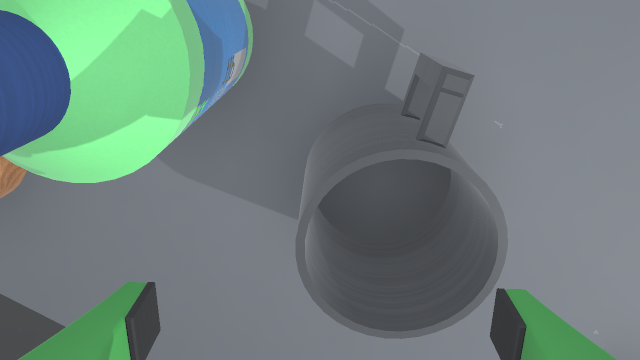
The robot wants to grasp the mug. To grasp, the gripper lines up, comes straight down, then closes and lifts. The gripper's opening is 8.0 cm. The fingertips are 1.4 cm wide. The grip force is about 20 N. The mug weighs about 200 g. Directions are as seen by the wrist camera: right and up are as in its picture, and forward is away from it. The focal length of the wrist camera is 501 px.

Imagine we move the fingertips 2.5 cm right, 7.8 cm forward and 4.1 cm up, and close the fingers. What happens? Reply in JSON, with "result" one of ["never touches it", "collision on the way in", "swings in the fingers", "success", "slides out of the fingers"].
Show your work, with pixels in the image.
Open fingertips: (284, 153) and (487, 155)
Their height above the table: 5.7 cm
Way in: clear.
The fingers overlap it by 2.4 cm from their tips.
Width at the pads: 5.8 cm
Once gripped, the pads press on it head-on.
Weight: about 200 g
Center of mass: (391, 191), 2.5 cm horizontally from the middle of where it's gripped
The pads can hold that.
Answer: {"result": "success"}
